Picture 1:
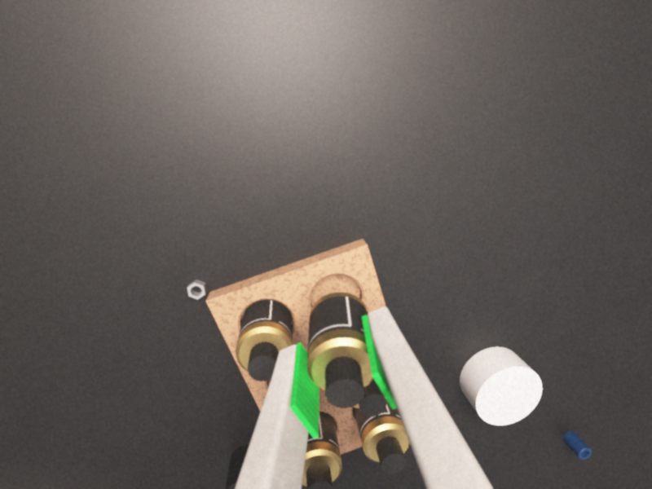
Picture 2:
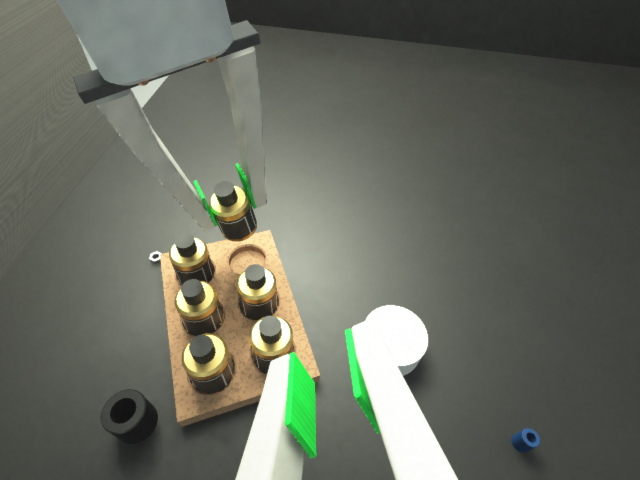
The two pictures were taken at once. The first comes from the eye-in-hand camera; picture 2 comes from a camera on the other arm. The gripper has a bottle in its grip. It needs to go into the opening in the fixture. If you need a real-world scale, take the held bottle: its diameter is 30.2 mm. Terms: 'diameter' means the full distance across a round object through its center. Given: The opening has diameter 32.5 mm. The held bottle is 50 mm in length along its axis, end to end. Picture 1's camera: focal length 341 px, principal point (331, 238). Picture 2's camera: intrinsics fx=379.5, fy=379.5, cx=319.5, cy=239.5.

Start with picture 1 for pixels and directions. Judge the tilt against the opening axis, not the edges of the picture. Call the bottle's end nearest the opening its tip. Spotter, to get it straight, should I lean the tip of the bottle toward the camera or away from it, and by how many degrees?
Away from the camera, 5°
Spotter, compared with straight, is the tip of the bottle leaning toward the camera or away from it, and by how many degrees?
Toward the camera, 5°
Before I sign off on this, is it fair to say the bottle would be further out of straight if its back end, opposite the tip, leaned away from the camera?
Yes
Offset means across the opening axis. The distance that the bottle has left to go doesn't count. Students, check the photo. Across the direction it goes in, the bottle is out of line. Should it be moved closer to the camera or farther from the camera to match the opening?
Farther
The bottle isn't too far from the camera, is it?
No, it isn't.
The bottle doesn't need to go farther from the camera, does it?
Yes, it does.
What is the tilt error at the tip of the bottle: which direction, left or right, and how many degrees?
Right, 8°
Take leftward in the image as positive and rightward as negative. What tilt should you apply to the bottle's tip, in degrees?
8°
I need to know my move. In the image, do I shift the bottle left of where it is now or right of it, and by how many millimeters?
Right of it, 1.4 mm
